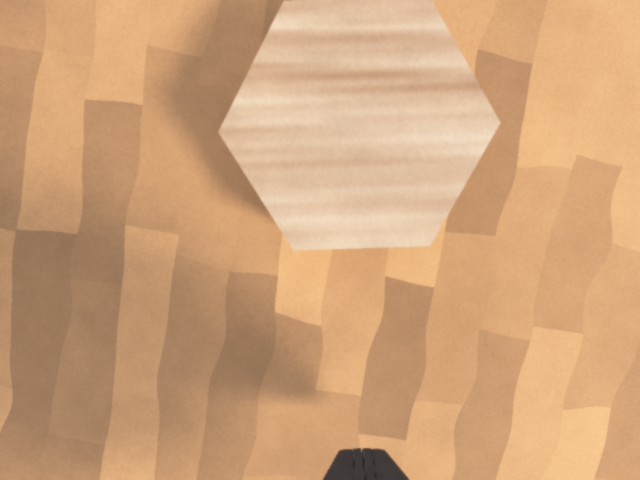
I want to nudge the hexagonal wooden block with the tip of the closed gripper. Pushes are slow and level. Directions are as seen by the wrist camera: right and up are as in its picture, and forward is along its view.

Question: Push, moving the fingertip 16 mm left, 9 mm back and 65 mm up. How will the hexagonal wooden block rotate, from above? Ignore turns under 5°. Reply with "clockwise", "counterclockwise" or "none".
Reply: clockwise

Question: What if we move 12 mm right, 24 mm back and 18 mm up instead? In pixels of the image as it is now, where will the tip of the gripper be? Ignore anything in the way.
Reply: (426, 421)
